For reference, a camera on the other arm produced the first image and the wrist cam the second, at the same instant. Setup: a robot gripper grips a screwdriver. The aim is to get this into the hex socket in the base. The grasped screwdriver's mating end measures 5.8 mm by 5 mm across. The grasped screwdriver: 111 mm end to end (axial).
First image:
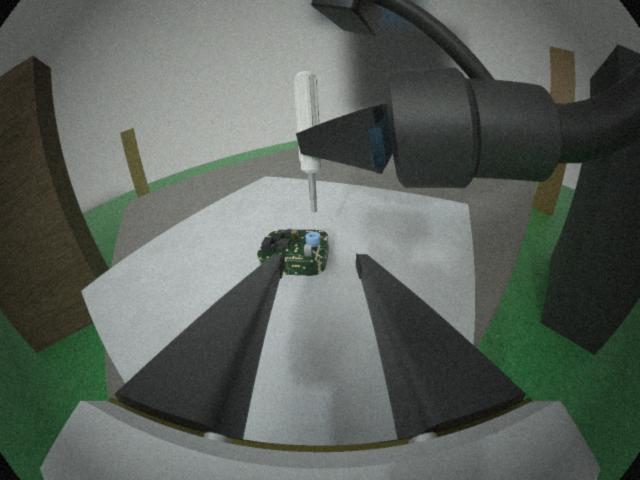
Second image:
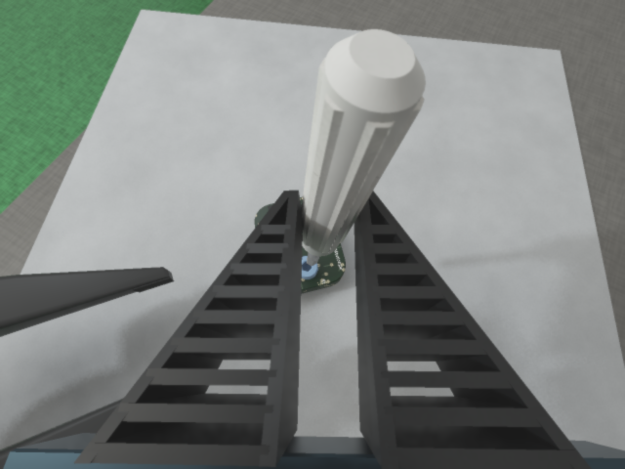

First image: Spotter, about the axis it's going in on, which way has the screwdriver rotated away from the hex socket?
Clockwise

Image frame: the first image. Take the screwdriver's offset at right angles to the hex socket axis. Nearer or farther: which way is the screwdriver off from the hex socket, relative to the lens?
Farther

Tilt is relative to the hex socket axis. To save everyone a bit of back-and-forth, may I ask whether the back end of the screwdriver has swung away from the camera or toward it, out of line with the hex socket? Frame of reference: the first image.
Away

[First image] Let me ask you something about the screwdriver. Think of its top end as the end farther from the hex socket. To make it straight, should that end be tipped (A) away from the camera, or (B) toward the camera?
B

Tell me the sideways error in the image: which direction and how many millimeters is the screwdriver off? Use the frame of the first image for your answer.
Right, 3.0 mm

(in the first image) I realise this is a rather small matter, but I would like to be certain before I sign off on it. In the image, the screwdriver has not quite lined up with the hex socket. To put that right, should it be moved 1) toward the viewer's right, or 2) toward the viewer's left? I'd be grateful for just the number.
2

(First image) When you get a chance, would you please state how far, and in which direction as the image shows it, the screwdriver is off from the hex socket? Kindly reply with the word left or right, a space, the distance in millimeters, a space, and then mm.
right 3.0 mm
